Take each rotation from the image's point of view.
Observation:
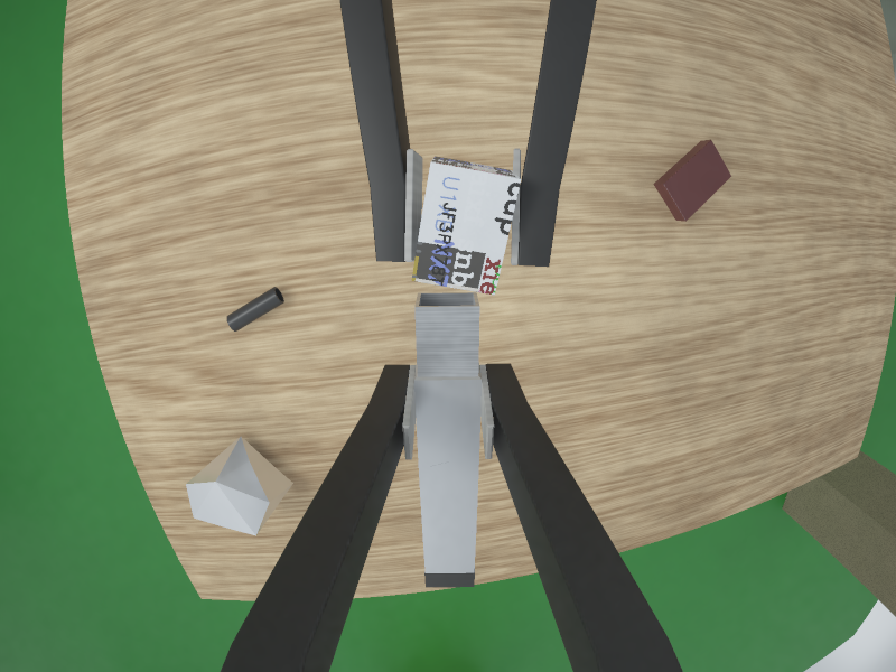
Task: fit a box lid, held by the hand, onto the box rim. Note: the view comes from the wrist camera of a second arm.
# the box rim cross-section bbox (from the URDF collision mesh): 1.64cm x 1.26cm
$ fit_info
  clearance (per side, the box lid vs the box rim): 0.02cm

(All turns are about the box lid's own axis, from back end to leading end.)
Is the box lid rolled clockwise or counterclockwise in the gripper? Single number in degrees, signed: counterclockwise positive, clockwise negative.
+8
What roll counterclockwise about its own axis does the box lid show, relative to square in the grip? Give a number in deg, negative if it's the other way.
+8
